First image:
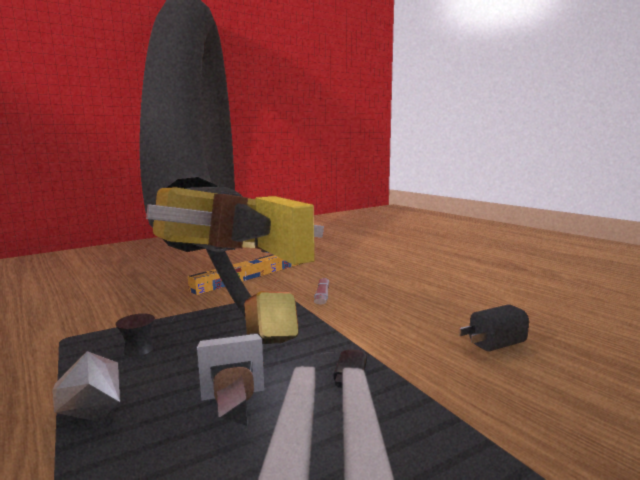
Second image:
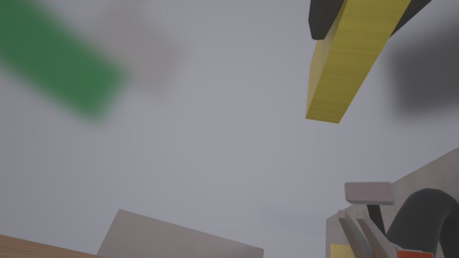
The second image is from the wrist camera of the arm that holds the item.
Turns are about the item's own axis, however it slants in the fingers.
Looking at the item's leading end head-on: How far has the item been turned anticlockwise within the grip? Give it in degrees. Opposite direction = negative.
13

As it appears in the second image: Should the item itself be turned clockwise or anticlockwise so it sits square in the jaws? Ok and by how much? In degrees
13 degrees anticlockwise

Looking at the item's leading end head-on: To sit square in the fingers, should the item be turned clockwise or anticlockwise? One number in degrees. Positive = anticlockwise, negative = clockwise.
-13
